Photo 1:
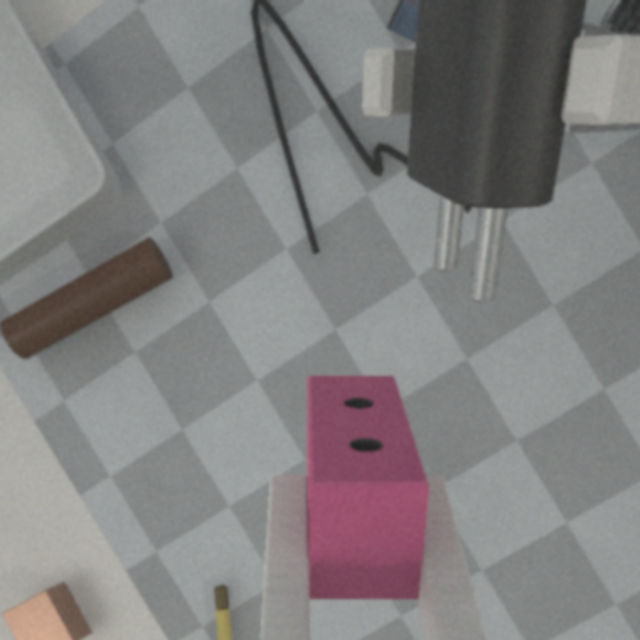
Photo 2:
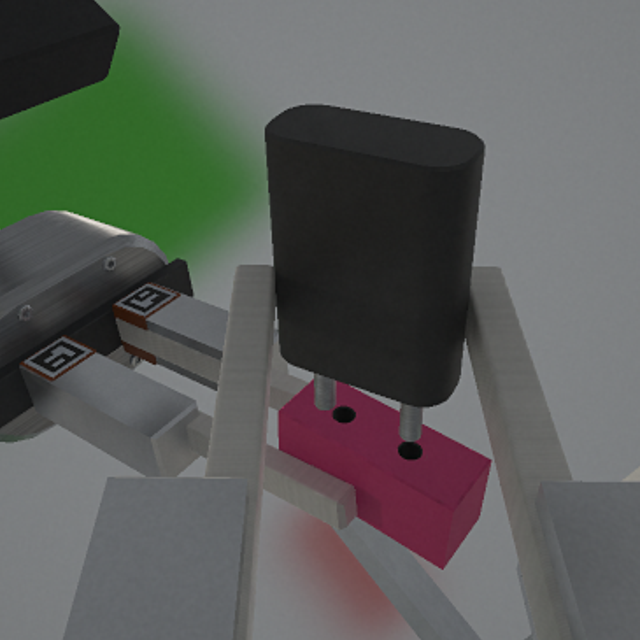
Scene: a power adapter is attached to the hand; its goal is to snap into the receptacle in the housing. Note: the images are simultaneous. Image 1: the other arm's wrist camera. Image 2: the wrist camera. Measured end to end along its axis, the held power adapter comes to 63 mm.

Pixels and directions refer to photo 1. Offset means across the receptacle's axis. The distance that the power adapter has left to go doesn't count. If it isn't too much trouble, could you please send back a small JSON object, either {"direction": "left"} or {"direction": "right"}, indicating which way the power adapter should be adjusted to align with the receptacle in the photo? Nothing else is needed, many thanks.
{"direction": "left"}
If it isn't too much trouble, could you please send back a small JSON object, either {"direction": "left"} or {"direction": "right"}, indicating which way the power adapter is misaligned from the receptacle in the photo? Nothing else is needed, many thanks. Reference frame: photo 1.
{"direction": "right"}
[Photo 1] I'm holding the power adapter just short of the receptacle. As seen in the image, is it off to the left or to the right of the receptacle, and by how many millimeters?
To the right, 15.7 mm
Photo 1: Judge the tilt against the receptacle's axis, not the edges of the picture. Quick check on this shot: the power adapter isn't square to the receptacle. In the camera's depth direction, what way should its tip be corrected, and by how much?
Toward the camera, 2°
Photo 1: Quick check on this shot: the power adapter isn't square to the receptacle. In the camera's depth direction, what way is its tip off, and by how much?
Away from the camera, 2°
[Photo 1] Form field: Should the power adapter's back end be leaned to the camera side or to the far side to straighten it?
The back end should be leaned 2° to the far side.
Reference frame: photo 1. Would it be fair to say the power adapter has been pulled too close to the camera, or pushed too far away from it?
pushed
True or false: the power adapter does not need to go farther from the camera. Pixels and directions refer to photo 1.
True
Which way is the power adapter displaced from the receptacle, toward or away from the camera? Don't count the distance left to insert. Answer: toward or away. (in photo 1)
away
